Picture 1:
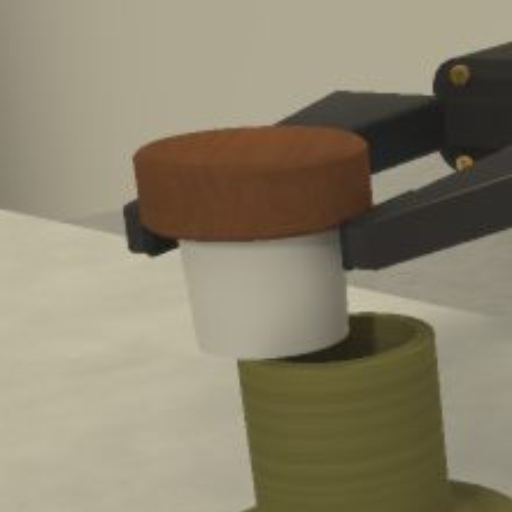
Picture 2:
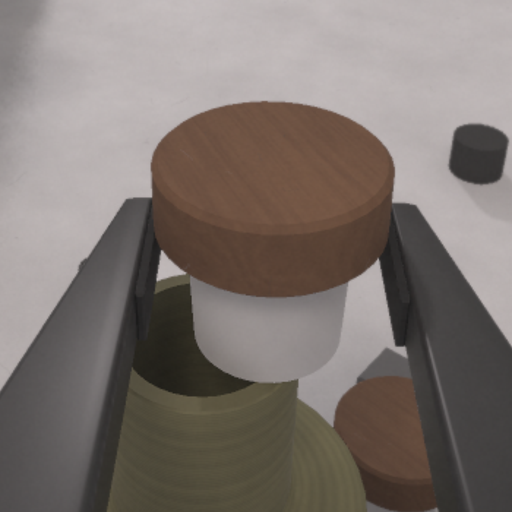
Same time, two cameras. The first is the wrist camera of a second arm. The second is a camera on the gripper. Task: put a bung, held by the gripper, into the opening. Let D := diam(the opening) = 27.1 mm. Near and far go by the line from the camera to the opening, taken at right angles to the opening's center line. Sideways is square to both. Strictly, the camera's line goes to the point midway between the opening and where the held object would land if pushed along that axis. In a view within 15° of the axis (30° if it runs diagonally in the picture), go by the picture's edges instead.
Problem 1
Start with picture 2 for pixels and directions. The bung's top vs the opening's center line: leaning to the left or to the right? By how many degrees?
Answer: 1° left

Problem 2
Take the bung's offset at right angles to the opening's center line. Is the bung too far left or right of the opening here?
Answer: right

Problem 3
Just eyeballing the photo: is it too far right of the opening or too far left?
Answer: It's too far right.

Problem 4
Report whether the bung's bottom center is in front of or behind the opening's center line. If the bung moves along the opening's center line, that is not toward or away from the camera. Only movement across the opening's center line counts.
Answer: behind

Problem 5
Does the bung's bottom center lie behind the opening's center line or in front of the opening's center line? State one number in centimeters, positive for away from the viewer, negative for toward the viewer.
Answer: +0.2

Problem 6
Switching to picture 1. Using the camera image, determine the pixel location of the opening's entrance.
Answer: [336, 338]

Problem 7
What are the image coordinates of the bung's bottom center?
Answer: [274, 336]

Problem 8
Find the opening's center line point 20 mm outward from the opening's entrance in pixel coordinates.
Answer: [324, 228]

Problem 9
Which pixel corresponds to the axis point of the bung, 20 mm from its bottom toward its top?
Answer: [261, 226]

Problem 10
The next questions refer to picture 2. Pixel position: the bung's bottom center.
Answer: [267, 327]

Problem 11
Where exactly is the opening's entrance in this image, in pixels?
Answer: [202, 335]

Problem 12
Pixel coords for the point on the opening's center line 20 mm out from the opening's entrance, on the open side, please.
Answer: [203, 239]

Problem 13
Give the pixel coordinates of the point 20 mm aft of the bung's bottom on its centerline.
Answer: [270, 232]

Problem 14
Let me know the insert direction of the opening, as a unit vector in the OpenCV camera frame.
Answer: [-0.02, 0.89, 0.46]

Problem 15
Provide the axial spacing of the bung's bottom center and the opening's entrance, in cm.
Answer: 0.0

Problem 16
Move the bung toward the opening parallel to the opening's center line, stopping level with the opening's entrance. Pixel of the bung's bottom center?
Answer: [267, 329]

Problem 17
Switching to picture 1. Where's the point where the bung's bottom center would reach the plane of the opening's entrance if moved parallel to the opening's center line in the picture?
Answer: [274, 338]

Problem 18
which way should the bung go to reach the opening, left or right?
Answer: right
